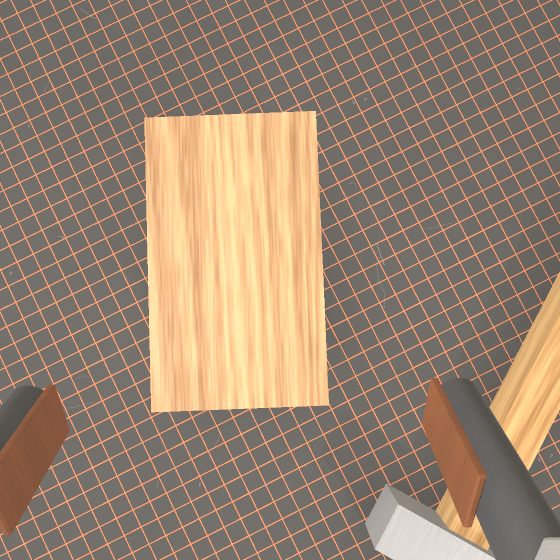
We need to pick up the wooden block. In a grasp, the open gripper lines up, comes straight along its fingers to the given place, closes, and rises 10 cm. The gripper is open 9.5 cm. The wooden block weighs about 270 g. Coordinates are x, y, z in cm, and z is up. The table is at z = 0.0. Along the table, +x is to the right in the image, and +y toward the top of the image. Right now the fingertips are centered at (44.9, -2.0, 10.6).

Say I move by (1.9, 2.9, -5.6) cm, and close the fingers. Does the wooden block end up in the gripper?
No.

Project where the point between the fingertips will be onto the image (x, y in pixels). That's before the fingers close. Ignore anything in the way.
(304, 295)
